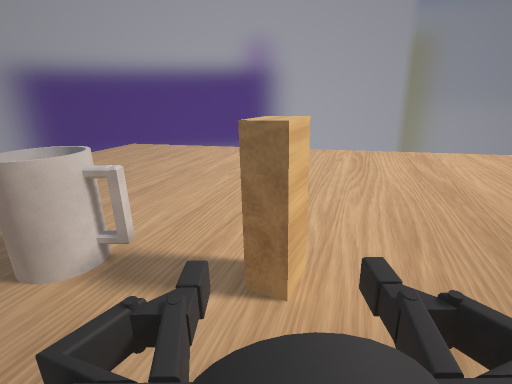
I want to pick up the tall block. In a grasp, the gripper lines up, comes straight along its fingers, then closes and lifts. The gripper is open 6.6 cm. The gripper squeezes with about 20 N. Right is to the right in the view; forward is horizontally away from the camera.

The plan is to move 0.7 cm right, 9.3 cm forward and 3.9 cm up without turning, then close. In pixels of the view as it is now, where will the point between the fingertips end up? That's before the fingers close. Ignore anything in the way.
(282, 150)

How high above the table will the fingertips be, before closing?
10.1 cm

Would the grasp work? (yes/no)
yes

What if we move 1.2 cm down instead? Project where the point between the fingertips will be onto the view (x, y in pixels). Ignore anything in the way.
(284, 297)

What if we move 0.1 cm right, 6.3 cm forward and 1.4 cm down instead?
(276, 238)

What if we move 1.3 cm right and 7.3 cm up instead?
(322, 99)

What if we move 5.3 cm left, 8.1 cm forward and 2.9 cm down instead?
(202, 246)

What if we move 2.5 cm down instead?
(284, 322)

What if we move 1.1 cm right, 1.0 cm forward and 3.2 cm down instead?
(304, 318)

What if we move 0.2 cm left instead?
(280, 275)
